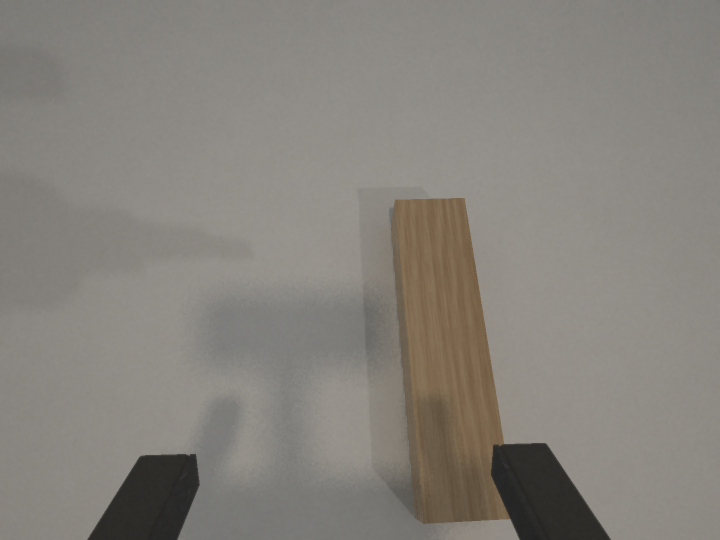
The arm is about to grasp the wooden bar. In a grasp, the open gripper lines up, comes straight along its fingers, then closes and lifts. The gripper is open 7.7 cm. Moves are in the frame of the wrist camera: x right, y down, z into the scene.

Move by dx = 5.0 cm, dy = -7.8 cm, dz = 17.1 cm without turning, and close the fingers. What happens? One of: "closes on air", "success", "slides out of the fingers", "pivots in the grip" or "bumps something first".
success

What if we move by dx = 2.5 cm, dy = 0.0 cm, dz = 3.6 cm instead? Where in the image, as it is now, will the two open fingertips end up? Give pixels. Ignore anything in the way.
(310, 422) and (534, 416)

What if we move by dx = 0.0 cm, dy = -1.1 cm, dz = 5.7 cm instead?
(250, 376) and (450, 371)

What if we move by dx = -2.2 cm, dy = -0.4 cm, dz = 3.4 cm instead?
(166, 413) and (397, 407)
